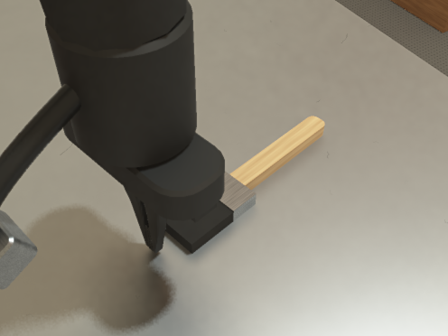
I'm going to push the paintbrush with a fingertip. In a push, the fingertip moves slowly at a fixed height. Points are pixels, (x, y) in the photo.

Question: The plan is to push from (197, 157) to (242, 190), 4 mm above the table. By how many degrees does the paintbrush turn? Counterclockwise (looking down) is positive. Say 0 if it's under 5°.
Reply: 12
